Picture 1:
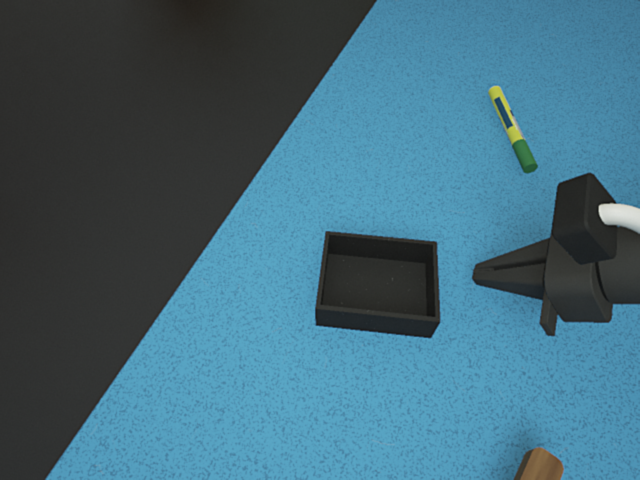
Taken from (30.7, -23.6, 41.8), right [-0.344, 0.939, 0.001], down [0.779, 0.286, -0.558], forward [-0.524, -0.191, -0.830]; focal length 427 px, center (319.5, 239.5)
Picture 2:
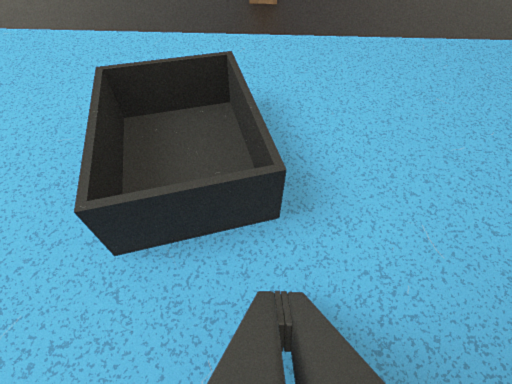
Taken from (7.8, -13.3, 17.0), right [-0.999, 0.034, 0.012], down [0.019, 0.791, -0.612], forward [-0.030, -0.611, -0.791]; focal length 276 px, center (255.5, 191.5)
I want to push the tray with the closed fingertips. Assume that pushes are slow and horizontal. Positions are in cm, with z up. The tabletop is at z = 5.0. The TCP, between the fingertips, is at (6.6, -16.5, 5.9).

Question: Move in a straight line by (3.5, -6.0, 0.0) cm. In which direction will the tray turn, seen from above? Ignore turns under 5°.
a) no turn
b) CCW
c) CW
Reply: a

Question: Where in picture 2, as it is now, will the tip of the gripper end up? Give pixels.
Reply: (203, 184)

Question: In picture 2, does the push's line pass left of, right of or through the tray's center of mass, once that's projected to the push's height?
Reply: Through it
